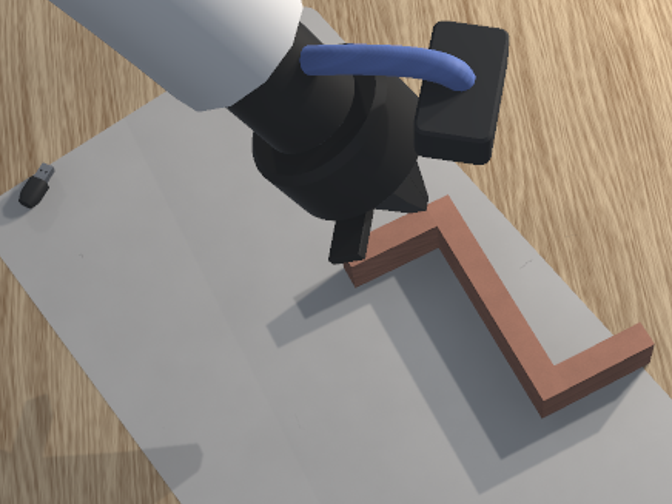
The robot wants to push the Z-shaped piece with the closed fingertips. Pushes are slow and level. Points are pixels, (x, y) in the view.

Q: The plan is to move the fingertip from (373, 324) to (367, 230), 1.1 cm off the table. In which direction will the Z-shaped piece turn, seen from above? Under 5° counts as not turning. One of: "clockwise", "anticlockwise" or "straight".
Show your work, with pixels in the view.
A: In the view, it goes mostly up.
The center of mass is at (494, 304).
The push's line passes left of the center of mass.
Pushing up, left of the center of mass, turns it clockwise.
Answer: clockwise
